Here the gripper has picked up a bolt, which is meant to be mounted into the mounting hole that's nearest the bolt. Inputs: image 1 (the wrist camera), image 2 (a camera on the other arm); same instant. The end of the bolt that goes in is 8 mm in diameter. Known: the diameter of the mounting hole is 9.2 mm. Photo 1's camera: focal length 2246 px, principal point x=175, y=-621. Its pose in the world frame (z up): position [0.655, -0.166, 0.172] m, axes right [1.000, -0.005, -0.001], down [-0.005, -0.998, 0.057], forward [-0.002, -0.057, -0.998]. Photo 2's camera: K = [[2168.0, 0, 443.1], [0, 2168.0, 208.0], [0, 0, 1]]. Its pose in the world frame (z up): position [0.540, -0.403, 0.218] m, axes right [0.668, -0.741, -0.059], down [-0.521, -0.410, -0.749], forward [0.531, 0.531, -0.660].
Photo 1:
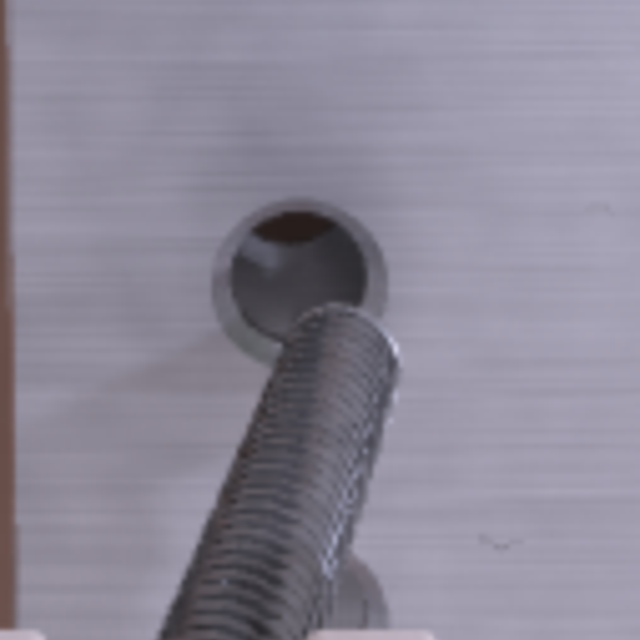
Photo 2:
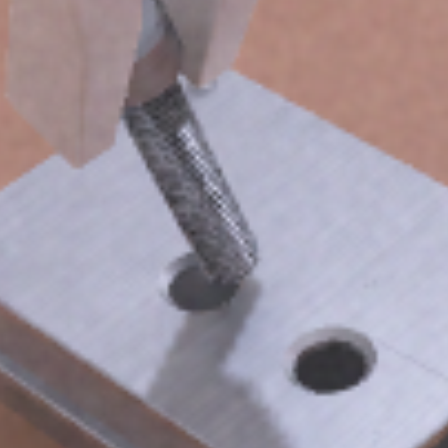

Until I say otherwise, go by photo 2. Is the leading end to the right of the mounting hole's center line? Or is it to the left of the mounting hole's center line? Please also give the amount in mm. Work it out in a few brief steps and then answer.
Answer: Leading end at x=231, y=259, mounting hole at x=202, y=280
Gap along the axis ≈ 3.6 mm
Pushed straight in, it lands at x=234, y=280
Its miss has a component of 31.3 px right
Scale that way ≈ 7.78 px/mm
Offset = 31.3 / 7.78 = 4.0 mm
=> right, 4.0 mm
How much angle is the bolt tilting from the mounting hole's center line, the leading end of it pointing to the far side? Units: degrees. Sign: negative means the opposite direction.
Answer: 10
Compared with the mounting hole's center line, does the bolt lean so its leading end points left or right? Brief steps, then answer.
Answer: Leading end at x=231, y=259
30 mm back along its center line: x=157, y=115
If it were straight, that would be at x=199, y=74
The difference has a component of 48.6 px left
At about 8.52 px/mm, that's 48.6 / 8.52 = 5.7 mm
Its rear end leans asin(5.7 / 30) = 11° that way, so its leading end points right
=> right
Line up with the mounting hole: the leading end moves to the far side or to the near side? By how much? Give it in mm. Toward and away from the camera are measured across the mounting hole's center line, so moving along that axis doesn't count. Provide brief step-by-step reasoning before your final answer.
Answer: Photo 2: leading end at x=231, y=259, mounting hole at x=202, y=280
Photo 1: leading end at x=343, y=359, mounting hole at x=299, y=286
Let g be the gap along the axis, d the offset away from photo 2's camera, and s the offset to the right in photo 2
s ≈ 4.0 mm
In photo 2 it looks 1.9 mm out along the axis: 0.74 g + 0.67 d - 0.01 s = 1.9
In photo 1 it looks 4.7 mm out along the axis: 0.43 g - 0.66 d + 0.62 s = 4.7
Solving: g = 3.6 mm, d = -1.0 mm
=> far side, 1.0 mm
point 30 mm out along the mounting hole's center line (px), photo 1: x=330, y=547
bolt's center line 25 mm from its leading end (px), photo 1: x=258, y=590
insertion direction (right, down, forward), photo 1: [0.00, -0.06, 1.00]
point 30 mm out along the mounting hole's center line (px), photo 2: x=169, y=99
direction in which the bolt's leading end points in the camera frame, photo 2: [0.21, 0.58, 0.78]
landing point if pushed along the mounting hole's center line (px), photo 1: x=339, y=332
